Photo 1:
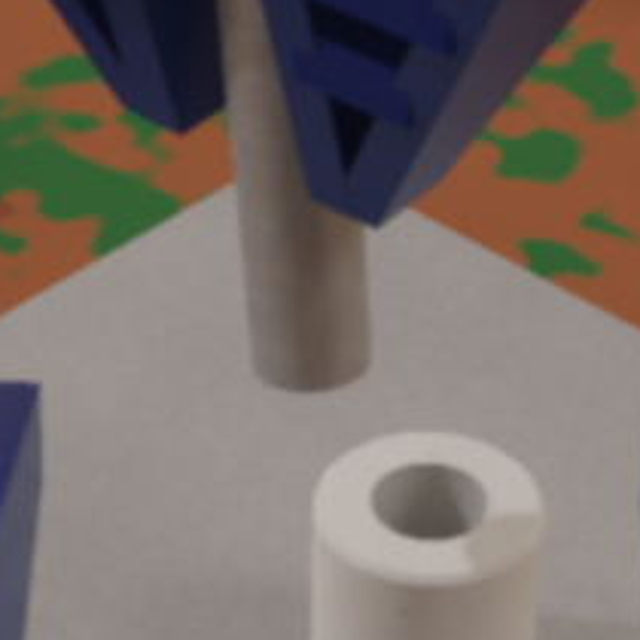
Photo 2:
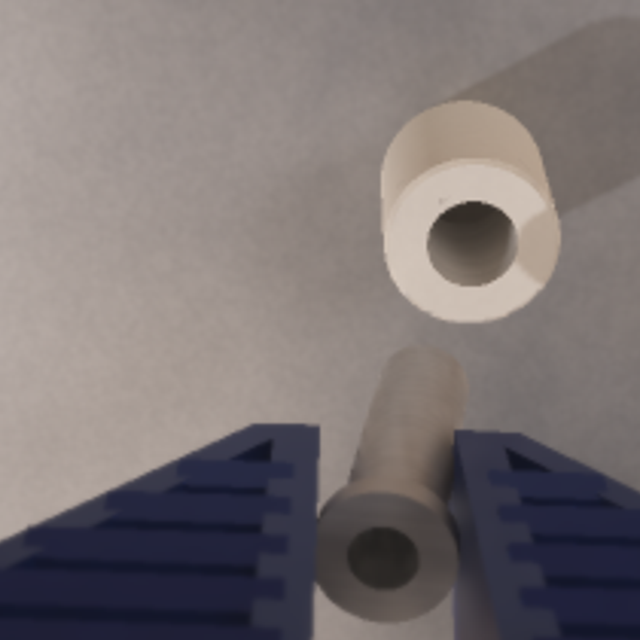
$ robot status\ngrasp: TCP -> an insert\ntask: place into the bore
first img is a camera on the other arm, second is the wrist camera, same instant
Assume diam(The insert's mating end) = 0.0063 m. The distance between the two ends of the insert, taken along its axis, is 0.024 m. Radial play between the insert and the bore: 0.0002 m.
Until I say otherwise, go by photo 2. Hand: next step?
Swing the insert's rear end 7° right and 3° to the far side, pivoting on its tip. Move the insert 4.7 mm right and 5.3 mm to the near side. Then push it straight in.
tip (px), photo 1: (311, 360)
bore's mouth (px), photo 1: (429, 501)
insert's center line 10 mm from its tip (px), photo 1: (298, 189)
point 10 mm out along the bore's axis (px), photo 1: (437, 359)
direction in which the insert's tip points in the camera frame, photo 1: [0.06, 0.83, 0.56]
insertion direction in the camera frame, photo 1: [-0.01, 0.76, 0.65]
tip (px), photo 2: (422, 387)
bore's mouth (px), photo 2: (472, 244)
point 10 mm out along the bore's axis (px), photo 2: (481, 299)
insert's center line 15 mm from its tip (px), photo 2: (400, 486)
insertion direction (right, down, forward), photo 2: [-0.01, -0.49, 0.87]
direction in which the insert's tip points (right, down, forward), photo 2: [0.12, -0.45, 0.88]
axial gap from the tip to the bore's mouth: 11.6 mm
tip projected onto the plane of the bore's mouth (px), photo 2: (417, 318)
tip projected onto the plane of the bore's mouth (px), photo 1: (309, 527)

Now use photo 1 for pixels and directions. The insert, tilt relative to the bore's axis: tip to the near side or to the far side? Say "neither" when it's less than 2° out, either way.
near side

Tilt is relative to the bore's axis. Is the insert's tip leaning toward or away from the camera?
It's leaning toward the camera.

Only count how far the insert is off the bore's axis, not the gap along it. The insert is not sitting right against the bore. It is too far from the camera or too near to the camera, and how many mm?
Too near to the camera, by 2.5 mm.
